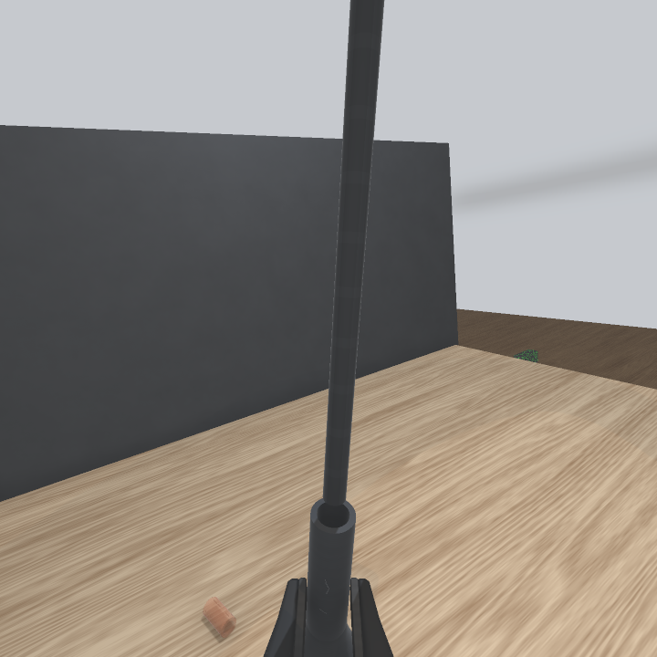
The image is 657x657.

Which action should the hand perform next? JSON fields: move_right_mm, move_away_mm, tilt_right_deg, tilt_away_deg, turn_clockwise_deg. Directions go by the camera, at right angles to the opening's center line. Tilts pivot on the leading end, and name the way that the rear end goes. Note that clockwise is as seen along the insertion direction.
{"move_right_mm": 0.0, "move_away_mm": 0.0, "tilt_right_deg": 0, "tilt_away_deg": 0, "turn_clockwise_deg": 0}
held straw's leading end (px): (334, 496)
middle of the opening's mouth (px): (333, 513)
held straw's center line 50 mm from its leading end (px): (349, 266)
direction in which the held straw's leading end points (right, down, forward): [-0.05, 0.97, 0.25]
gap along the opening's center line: 4.6 mm
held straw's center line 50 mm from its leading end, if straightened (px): (349, 266)
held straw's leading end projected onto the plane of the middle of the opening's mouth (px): (333, 513)
